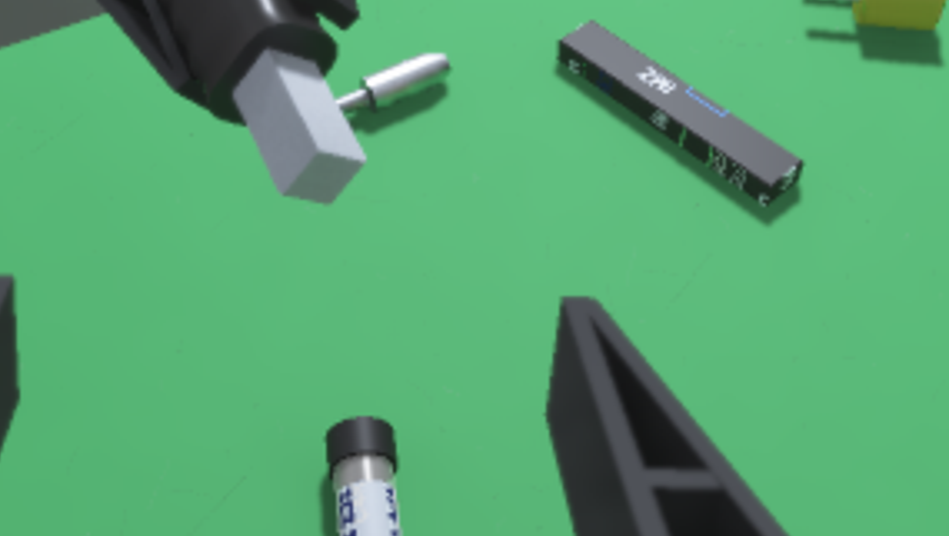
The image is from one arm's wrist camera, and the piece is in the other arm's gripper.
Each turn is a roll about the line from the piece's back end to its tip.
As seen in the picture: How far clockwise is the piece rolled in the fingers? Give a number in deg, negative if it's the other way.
-14

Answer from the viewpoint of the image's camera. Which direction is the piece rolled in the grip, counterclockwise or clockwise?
Counterclockwise

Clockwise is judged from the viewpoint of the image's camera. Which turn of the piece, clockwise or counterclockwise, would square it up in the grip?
Clockwise

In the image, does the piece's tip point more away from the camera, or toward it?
Toward
